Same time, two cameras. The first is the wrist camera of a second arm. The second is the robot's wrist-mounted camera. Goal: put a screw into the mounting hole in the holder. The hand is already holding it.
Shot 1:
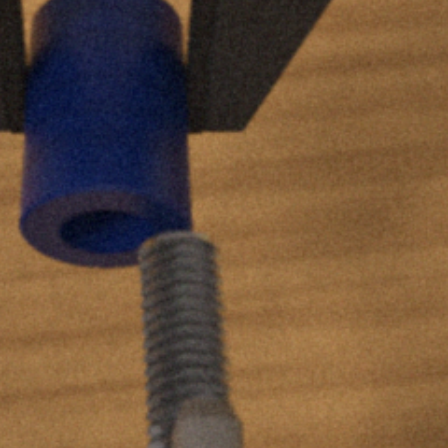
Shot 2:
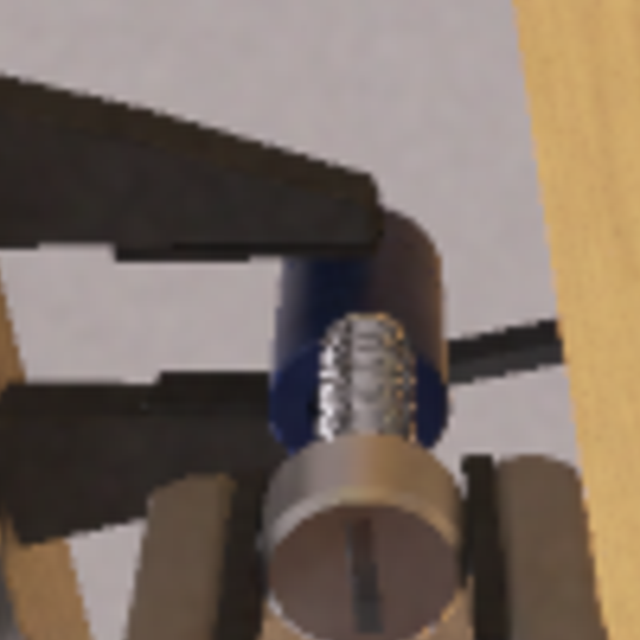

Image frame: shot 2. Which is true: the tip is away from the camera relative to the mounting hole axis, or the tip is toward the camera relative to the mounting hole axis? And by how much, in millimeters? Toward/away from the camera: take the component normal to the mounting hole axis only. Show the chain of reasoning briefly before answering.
Shot 2: tip at (366, 349), mounting hole at (358, 410)
Shot 1: tip at (179, 247), mounting hole at (105, 232)
Let g be the gap along the axis, d the offset away from shot 2's camera, and s the offset to the right in shot 2
s ≈ 0.6 mm
In shot 2 it looks -5.3 mm out along the axis: 0.57 g + 0.82 d = -5.3
In shot 1 it looks 1.4 mm out along the axis: 0.89 g - 0.05 d + 0.46 s = 1.4
Solving: g = 0.9 mm, d = -7.1 mm
Answer: Toward, 7.1 mm
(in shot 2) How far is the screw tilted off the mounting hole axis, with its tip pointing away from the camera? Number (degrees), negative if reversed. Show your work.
Tip at (366, 349)
30 mm back along its center line: (363, 567)
If it were straight, that would be at (363, 574)
The difference has a component of 7.8 px toward the camera
At about 10.62 px/mm, that's 7.8 / 10.62 = 0.7 mm
Its rear end leans asin(0.7 / 30) = 1° that way, so its tip points away from the camera
Answer: 1
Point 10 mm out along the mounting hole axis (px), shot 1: (105, 333)
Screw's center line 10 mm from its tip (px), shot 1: (186, 349)
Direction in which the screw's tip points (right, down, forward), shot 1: [-0.02, -0.83, 0.56]
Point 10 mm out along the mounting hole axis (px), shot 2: (357, 477)
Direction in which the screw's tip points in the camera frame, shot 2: [-0.03, -0.51, 0.86]
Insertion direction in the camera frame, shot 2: [-0.03, -0.53, 0.85]
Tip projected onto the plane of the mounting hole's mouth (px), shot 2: (366, 344)
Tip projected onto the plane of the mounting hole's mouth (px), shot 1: (178, 239)
